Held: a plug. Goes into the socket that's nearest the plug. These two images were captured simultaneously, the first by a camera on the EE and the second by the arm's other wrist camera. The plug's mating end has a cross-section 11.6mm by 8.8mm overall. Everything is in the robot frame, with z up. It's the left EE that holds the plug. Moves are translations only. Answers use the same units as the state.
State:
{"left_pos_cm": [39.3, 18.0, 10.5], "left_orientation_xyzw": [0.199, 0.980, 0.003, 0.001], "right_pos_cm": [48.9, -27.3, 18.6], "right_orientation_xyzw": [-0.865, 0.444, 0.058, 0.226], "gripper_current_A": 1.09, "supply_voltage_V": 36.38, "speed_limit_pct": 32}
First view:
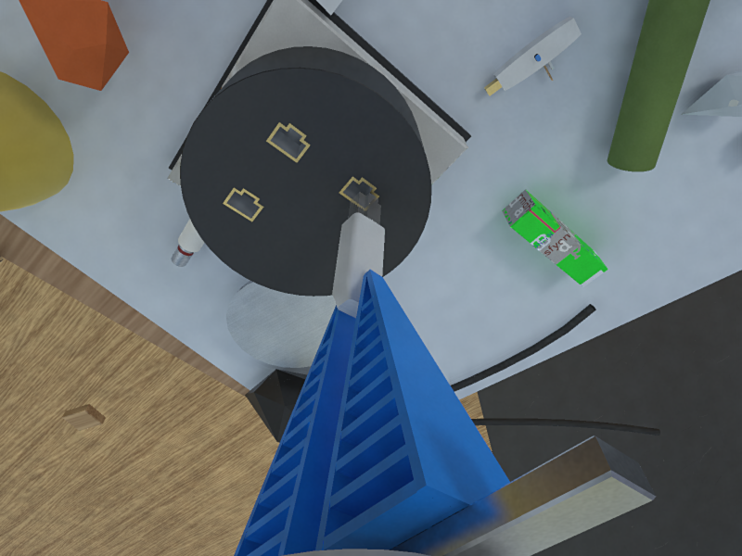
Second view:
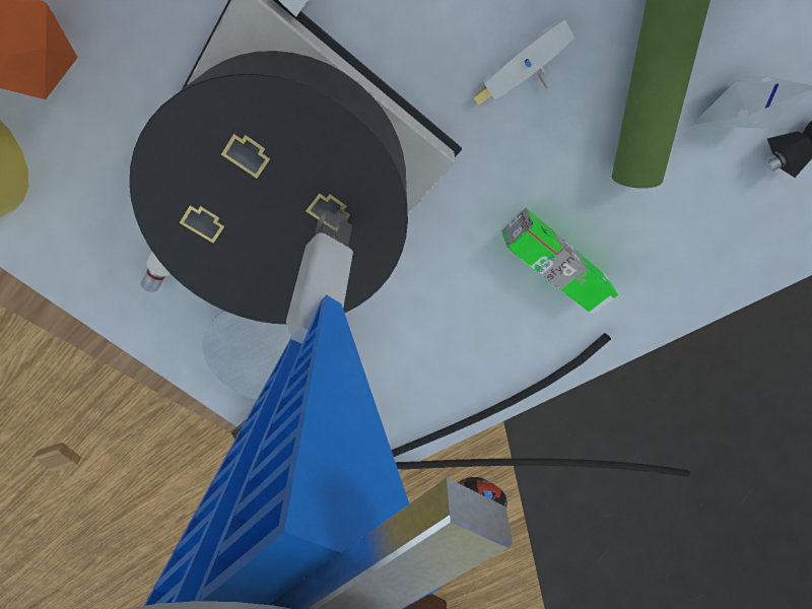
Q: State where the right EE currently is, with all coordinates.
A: [48.9, -27.3, 18.6]
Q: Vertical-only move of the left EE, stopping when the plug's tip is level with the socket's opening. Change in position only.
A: [0.0, 0.0, -0.2]
